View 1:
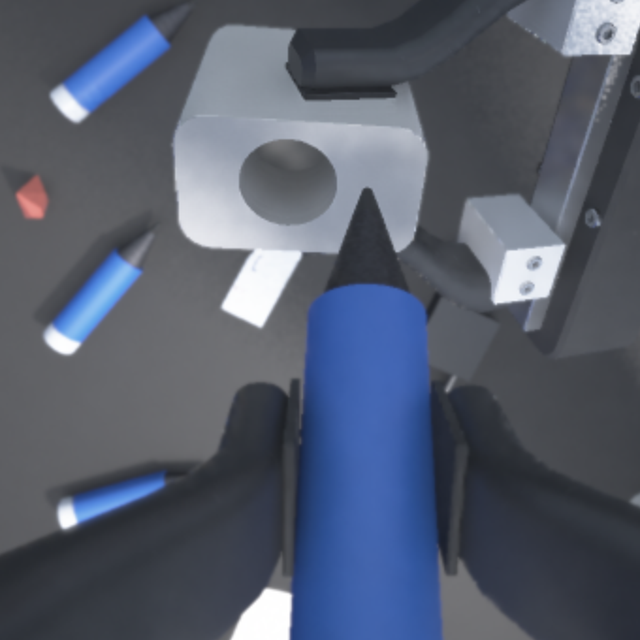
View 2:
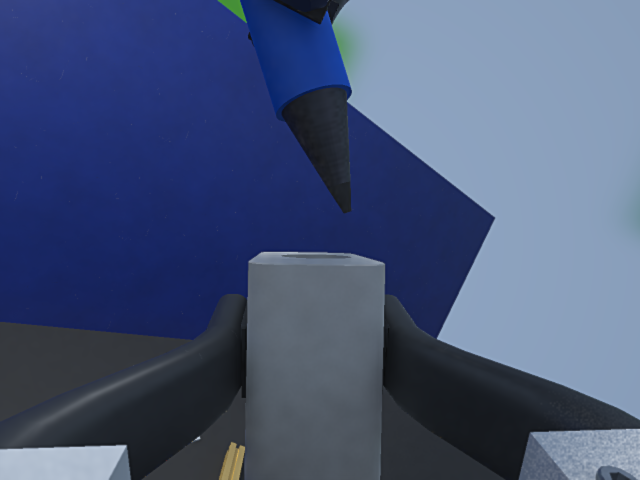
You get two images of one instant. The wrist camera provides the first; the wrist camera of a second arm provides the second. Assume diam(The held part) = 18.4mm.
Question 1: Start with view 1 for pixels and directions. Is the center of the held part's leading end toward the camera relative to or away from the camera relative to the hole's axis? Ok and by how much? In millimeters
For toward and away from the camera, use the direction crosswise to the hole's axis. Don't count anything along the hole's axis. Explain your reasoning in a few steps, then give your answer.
View 1: leading end at (367, 190), hole at (288, 184)
View 2: leading end at (347, 212), hole at (316, 256)
Let g be the gap along the axis, d the offset away from view 1's camera, and s the offset to the right in view 1
s ≈ 14.7 mm
In view 1 it looks 0.0 mm out along the axis: 0.49 g + 0.86 d - 0.1 s = 0.0
In view 2 it looks 10.4 mm out along the axis: 1.0 g - 0.01 d - 0.06 s = 10.4
Solving: g = 11.2 mm, d = -4.7 mm
Answer: 4.7 mm toward

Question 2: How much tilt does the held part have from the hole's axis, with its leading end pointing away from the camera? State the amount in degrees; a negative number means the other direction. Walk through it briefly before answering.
If it were straight, the held part would be seen about 30° from end-on
It's seen about 48° from end-on
Its back end leans 48 - 30 = 18° away from the camera, so its leading end points toward the camera
Answer: -18

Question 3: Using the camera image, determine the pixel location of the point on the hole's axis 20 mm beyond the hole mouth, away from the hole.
(284, 242)

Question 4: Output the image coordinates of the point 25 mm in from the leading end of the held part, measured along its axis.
(366, 310)

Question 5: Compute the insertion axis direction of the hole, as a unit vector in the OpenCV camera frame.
[-0.05, -0.61, 0.79]

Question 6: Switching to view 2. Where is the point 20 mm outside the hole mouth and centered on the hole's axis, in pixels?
(317, 182)

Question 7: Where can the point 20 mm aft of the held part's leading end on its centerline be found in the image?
(321, 130)

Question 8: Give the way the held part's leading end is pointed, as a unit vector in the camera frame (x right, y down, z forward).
[0.30, 0.95, 0.01]

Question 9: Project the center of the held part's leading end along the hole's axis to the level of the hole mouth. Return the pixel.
(346, 260)

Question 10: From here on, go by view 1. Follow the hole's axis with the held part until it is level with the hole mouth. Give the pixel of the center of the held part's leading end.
(363, 161)
